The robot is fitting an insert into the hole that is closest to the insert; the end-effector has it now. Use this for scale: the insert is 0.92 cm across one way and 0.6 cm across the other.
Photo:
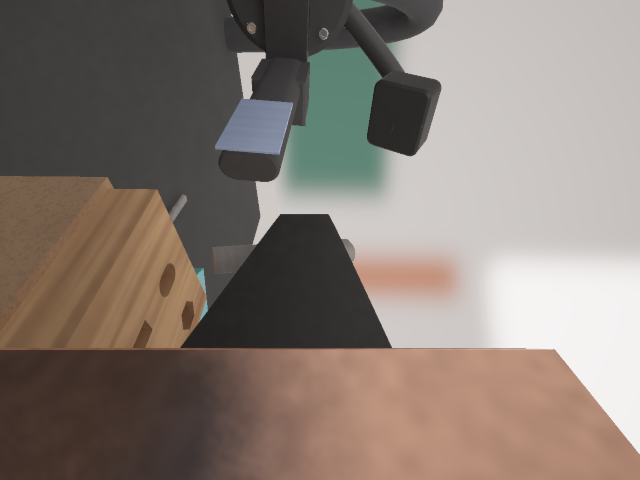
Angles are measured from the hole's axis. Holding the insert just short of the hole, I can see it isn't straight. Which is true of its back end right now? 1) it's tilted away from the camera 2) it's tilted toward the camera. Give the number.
1
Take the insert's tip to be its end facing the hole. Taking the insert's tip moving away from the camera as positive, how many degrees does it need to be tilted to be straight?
23°
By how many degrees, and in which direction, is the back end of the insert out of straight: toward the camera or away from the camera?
23°, away from the camera
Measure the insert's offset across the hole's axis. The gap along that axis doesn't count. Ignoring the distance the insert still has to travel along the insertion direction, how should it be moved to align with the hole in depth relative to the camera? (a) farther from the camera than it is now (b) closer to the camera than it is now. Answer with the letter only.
a
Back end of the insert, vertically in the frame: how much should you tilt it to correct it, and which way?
6°, down
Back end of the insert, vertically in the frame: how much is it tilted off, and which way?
6°, up
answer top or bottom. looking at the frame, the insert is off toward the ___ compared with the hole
top
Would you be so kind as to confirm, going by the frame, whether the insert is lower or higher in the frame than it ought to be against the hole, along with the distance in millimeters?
Higher, 5.8 mm
